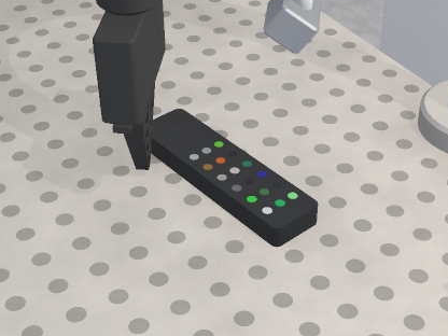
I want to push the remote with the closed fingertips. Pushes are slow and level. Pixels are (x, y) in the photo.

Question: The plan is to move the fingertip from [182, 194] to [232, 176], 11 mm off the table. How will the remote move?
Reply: It slides, and turns counterclockwise by about 20° (seen from above).
